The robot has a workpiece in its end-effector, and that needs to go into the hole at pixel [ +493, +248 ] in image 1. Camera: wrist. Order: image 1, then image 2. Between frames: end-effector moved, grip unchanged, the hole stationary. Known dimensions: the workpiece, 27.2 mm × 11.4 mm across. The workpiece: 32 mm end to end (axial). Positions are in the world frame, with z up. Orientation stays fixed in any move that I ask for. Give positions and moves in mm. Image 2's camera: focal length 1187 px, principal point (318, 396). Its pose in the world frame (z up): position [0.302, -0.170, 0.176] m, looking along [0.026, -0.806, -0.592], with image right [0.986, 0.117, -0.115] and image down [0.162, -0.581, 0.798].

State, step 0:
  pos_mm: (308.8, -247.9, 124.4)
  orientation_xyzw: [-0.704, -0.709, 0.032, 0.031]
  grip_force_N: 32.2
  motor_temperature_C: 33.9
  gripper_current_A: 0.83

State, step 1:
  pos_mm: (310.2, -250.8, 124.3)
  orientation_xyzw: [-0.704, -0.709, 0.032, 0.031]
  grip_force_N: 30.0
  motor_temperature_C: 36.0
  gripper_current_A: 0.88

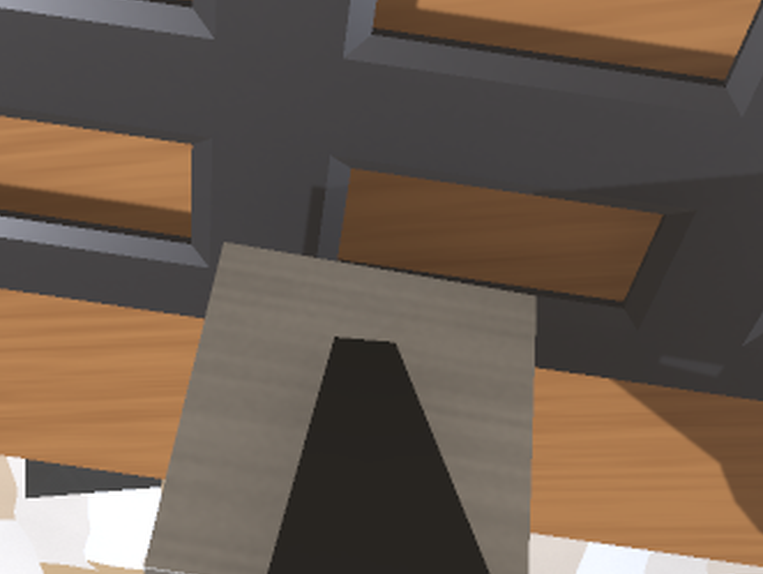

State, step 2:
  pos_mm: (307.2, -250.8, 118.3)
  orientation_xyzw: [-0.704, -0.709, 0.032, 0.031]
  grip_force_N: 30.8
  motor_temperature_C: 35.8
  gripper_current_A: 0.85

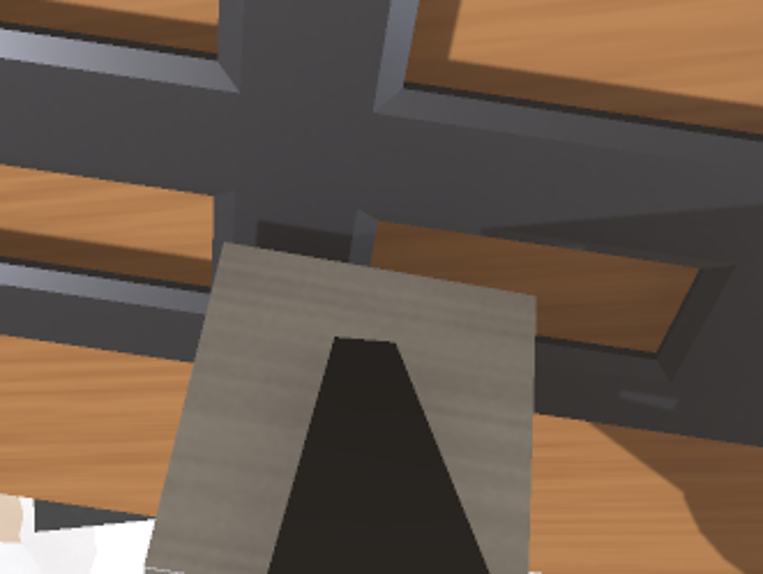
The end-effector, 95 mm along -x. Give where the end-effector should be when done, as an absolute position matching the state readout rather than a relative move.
(212.2, -250.8, 118.3)

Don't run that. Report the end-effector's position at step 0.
(308.8, -247.9, 124.4)
